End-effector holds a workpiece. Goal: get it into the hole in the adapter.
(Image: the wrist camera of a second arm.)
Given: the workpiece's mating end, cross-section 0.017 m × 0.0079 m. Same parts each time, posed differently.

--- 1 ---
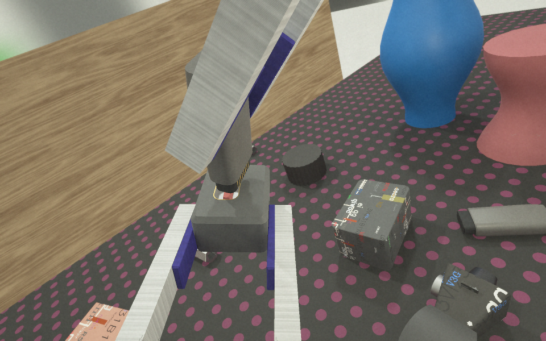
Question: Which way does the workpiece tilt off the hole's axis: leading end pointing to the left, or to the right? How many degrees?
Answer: right, 2 deg

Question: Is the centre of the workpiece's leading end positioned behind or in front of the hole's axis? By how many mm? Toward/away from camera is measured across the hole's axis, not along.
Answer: behind, 0.3 mm

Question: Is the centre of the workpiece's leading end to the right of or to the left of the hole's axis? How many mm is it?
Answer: right, 2.3 mm
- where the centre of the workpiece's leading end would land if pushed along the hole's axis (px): (234, 182)
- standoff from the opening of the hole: 3.6 mm

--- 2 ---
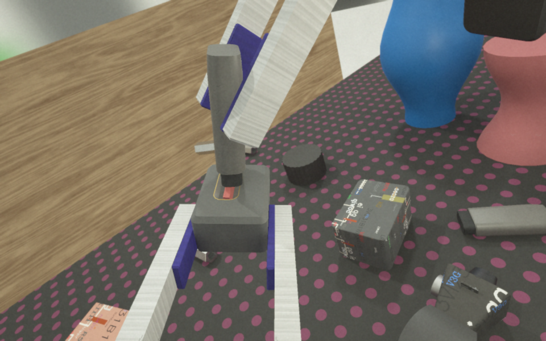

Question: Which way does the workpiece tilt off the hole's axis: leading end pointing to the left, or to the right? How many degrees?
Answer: left, 2 deg

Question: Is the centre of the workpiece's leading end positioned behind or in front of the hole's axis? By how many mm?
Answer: behind, 5.4 mm

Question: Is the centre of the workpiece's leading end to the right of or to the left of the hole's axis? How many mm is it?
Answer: right, 1.5 mm
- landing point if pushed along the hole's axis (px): (231, 175)
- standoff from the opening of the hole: 0.4 mm

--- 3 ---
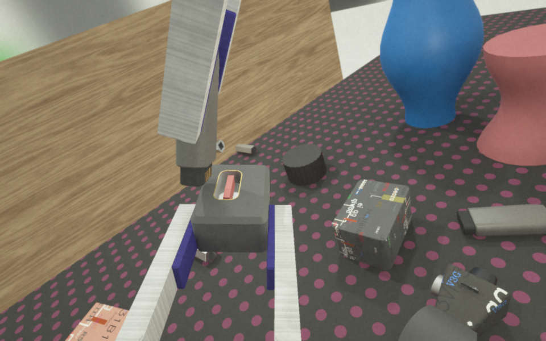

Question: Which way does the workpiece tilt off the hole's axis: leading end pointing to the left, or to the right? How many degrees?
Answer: left, 10 deg

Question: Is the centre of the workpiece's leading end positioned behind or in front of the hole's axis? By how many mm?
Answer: in front, 2.1 mm

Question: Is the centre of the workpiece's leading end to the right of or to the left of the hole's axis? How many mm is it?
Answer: left, 11.0 mm
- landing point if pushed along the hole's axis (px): (199, 192)
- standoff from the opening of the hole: 5.9 mm

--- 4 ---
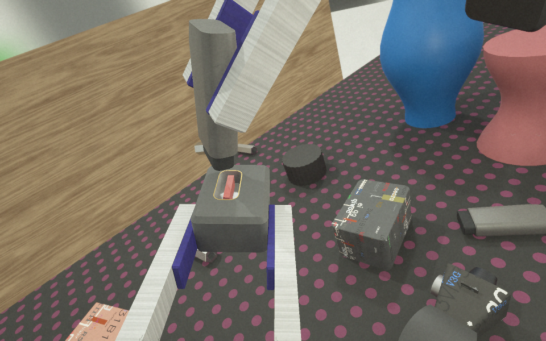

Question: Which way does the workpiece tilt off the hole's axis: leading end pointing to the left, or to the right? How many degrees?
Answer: left, 3 deg

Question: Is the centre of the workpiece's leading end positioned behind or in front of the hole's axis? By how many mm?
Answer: behind, 7.9 mm

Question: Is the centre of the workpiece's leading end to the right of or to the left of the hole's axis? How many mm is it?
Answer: left, 2.7 mm
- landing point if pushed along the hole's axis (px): (220, 173)
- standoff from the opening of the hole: 7.4 mm

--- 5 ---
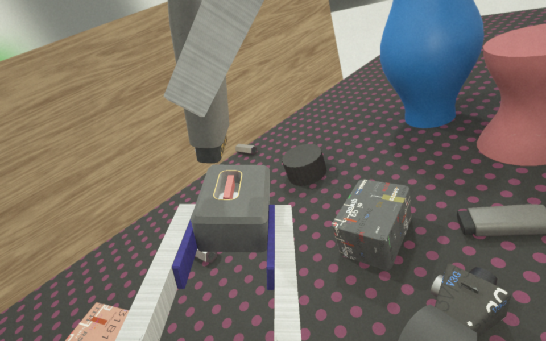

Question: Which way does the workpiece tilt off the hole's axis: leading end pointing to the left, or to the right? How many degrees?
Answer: left, 1 deg

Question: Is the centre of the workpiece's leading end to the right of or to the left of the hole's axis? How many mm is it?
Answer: left, 4.1 mm
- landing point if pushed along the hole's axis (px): (217, 185)
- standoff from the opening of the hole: 15.6 mm

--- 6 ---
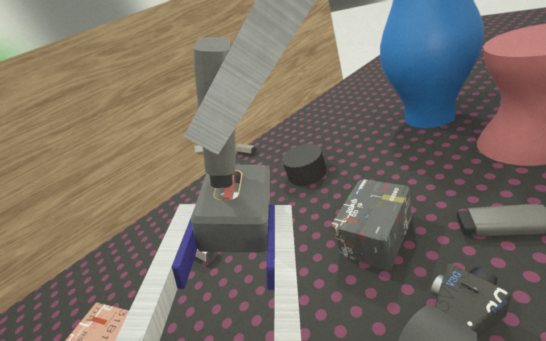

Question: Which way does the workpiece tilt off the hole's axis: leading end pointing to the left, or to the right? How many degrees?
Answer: left, 2 deg

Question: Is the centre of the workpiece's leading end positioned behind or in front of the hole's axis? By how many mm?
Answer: behind, 2.6 mm

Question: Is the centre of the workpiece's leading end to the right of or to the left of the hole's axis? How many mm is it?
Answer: left, 1.9 mm
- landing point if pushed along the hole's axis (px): (222, 180)
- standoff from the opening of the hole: 3.0 mm

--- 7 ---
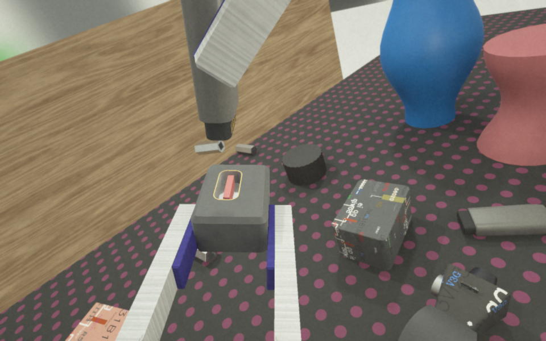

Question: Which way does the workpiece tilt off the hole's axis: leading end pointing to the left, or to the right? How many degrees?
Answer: 0 deg

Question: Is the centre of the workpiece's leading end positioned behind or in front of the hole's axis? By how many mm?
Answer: in front, 0.1 mm

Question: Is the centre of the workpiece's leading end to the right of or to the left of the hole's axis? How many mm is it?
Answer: left, 0.1 mm
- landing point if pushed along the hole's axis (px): (228, 184)
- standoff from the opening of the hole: 23.6 mm

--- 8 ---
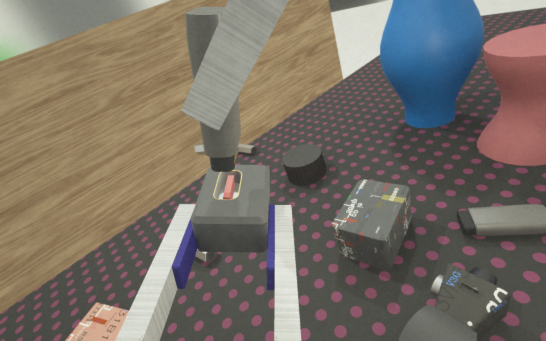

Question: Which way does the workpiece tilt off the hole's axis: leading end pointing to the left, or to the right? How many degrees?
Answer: 0 deg

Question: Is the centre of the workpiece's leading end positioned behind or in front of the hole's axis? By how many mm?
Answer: 0.0 mm

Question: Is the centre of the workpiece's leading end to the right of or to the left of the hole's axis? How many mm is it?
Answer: 0.0 mm
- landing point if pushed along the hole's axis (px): (228, 184)
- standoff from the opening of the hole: 11.6 mm
